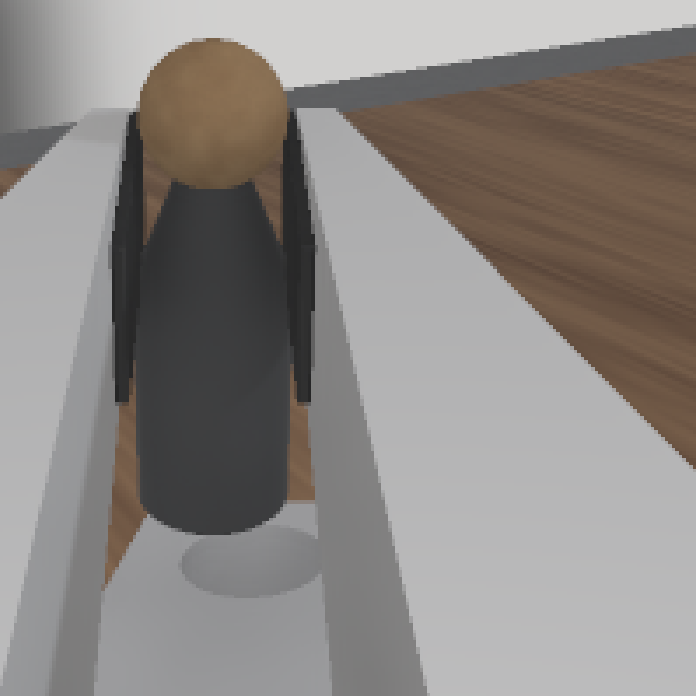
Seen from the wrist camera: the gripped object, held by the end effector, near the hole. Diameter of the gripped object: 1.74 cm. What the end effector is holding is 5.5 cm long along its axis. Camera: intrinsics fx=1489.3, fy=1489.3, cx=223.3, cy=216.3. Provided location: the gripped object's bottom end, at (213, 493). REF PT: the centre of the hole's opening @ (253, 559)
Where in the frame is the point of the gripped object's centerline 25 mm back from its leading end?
(213, 301)

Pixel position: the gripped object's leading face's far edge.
(211, 454)

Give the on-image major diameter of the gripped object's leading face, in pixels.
141

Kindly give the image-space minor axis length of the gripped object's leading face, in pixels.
81

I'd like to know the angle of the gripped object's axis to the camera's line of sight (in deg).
55.6

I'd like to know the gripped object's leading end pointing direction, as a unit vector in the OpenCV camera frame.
[0.00, 0.91, 0.40]

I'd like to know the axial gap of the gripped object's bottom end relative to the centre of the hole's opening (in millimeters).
11.4

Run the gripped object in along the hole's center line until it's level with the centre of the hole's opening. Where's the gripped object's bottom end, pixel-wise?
(219, 580)

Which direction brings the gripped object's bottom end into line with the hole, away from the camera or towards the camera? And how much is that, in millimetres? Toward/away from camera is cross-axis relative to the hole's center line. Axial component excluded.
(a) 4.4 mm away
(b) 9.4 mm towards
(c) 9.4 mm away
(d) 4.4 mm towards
a

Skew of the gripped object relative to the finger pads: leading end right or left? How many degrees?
0.0°

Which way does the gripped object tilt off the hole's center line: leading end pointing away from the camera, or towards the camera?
Away

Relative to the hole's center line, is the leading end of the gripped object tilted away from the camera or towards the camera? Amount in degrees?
8.0° away

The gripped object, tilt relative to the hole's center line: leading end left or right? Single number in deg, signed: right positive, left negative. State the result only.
-3.8

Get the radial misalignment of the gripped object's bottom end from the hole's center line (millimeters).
6.1
